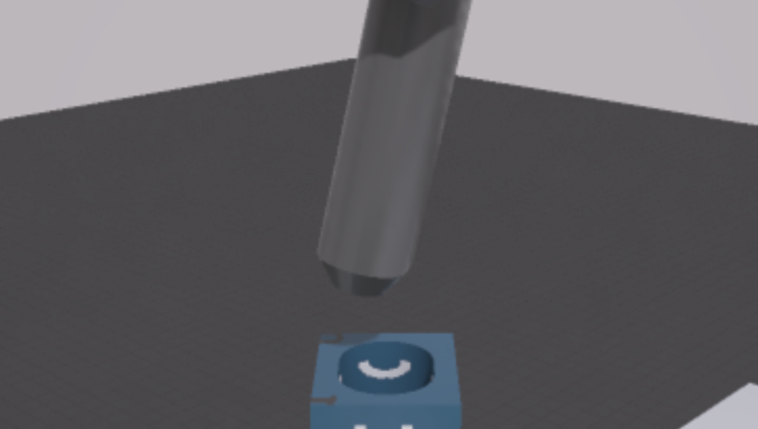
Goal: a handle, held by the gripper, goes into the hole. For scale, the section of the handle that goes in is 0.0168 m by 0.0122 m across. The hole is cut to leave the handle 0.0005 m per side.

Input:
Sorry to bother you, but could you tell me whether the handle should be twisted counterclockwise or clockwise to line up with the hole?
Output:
Counterclockwise

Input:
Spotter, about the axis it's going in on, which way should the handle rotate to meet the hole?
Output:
Counterclockwise

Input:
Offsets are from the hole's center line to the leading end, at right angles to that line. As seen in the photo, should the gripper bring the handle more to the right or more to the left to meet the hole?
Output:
It should bring it more to the right.

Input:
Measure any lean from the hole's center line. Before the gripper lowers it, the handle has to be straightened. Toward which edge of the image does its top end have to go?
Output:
Left

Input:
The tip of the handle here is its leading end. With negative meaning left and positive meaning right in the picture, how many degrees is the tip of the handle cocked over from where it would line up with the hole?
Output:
-12°
